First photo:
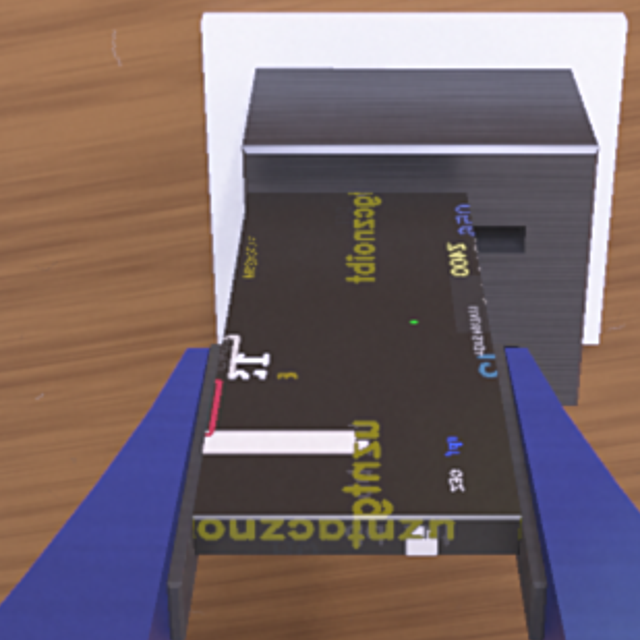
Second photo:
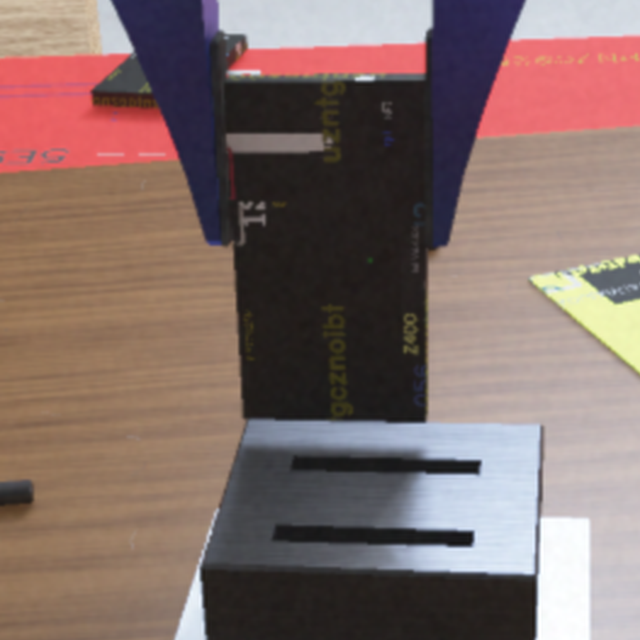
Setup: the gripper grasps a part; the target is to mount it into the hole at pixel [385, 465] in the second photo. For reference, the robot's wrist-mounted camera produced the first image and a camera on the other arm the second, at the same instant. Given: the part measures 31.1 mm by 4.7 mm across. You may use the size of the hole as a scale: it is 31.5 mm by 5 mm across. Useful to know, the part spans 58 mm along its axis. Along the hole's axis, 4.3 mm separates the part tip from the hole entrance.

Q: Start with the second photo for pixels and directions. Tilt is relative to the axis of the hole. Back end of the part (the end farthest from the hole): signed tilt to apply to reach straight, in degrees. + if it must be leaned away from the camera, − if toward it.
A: -3°

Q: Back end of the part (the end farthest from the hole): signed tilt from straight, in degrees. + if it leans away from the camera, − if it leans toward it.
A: 3°

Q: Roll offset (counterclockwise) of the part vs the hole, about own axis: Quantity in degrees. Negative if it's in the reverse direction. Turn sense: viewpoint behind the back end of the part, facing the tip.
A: 0

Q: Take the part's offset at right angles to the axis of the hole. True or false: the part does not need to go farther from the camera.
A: True

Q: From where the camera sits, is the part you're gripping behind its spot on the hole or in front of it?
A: Behind

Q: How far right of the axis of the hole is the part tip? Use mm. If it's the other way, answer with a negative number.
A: -8.2
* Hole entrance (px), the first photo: (419, 239)
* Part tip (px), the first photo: (357, 206)
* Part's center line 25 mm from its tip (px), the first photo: (357, 318)
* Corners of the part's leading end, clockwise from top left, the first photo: (247, 192), (466, 192), (465, 221), (248, 221)
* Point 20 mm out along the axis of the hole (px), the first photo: (426, 333)
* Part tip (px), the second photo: (335, 416)
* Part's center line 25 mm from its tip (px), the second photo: (331, 277)
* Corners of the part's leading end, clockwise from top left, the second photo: (247, 408), (428, 412), (426, 424), (242, 420)
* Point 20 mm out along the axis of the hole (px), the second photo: (383, 357)
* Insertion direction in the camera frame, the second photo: [0.06, 0.84, 0.54]
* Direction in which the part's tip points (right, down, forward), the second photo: [0.05, 0.87, 0.49]
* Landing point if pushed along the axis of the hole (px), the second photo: (336, 438)
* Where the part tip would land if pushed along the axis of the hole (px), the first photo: (357, 189)

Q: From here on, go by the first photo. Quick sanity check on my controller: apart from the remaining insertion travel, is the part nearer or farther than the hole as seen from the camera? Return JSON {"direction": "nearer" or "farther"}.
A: {"direction": "nearer"}

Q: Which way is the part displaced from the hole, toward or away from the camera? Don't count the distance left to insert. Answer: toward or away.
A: toward
